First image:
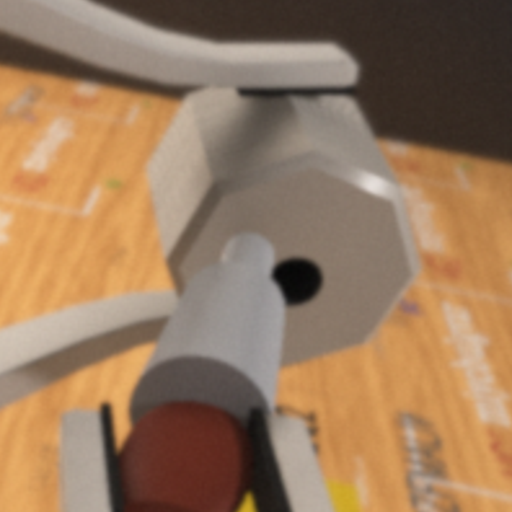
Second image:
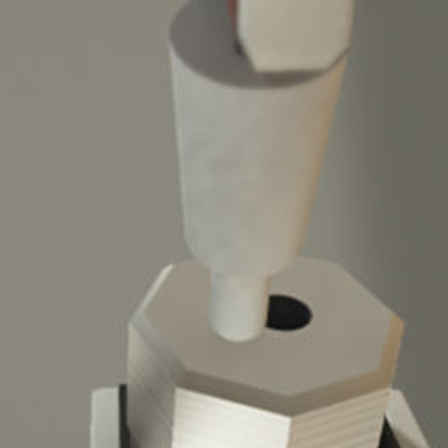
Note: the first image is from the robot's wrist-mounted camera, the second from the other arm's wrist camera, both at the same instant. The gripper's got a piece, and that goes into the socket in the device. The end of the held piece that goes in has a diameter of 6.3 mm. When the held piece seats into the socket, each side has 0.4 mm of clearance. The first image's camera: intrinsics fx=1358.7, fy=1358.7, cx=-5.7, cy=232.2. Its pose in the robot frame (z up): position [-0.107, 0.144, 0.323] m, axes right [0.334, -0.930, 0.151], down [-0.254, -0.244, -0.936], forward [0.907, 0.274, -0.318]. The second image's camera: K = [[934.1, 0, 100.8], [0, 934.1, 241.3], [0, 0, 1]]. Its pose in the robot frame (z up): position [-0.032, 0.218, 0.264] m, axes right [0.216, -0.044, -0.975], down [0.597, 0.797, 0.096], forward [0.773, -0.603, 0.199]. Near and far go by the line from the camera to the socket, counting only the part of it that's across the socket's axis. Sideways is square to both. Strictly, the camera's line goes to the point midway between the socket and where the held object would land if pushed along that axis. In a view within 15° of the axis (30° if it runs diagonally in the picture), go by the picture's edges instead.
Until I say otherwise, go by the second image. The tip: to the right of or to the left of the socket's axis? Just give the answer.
left
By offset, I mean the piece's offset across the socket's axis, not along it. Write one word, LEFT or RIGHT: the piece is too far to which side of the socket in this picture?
LEFT
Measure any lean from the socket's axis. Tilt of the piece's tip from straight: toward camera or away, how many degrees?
Away, 17°
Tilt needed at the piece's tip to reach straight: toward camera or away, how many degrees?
Toward, 17°
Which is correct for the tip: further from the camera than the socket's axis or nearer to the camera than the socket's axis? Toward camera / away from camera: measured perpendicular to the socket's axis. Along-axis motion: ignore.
nearer
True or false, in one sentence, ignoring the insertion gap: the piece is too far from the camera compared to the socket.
False, it is not too far from the camera.
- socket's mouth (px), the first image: (294, 282)
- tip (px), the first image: (249, 254)
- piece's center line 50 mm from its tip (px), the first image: (181, 478)
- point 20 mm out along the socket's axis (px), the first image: (325, 371)
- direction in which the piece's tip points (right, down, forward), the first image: [0.29, -0.41, 0.87]
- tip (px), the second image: (237, 319)
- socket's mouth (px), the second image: (281, 312)
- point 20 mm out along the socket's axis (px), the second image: (299, 166)
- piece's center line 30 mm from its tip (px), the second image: (252, 118)
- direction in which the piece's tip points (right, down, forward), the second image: [0.07, 0.66, 0.75]
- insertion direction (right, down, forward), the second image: [0.00, 0.85, 0.53]
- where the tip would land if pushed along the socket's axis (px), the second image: (234, 350)
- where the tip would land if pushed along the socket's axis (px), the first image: (243, 236)
